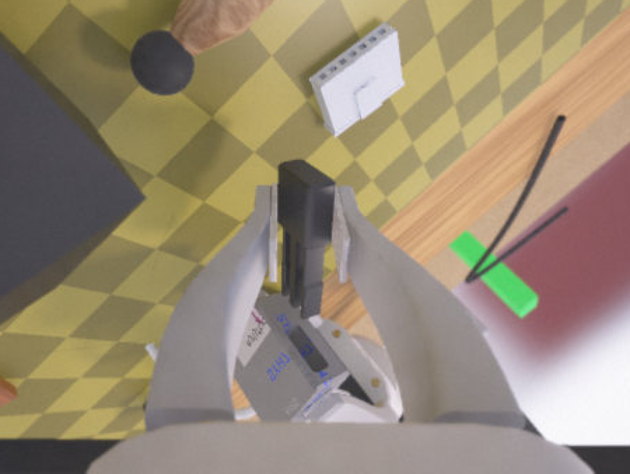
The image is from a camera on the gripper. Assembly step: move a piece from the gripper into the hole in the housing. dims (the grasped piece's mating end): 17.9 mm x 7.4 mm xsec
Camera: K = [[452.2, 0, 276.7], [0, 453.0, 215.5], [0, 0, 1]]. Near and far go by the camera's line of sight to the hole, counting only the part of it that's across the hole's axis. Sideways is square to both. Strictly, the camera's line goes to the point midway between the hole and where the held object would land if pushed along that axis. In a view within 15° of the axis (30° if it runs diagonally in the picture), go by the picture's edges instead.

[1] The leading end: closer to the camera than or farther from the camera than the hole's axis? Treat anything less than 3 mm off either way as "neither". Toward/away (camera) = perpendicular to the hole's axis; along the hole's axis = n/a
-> Farther
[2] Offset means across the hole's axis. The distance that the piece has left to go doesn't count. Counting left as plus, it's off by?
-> 11.1 mm
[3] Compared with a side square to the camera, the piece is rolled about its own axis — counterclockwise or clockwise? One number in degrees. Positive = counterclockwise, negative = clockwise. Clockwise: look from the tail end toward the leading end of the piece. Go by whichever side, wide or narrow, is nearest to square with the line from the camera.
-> 31
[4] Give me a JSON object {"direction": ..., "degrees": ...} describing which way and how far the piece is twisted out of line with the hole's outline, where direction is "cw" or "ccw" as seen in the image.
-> {"direction": "cw", "degrees": 13}
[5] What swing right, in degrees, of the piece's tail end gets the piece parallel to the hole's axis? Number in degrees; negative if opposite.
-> 25
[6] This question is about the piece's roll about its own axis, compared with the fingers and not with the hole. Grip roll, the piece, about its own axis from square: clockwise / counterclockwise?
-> Counterclockwise
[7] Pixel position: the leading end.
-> (300, 303)
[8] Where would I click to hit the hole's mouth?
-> (306, 347)
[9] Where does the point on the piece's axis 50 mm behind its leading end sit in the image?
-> (305, 178)
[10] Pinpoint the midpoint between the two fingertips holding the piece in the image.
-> (303, 201)
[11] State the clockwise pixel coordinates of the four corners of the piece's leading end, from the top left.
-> (281, 294), (298, 288), (320, 313), (302, 320)
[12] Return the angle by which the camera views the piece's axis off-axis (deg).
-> 50°
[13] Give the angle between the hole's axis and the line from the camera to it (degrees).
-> 49°
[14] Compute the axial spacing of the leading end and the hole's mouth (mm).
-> 10.0 mm
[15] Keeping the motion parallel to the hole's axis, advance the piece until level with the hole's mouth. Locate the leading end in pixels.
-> (288, 320)
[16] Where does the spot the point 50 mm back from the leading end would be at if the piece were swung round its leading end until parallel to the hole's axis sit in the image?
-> (376, 198)
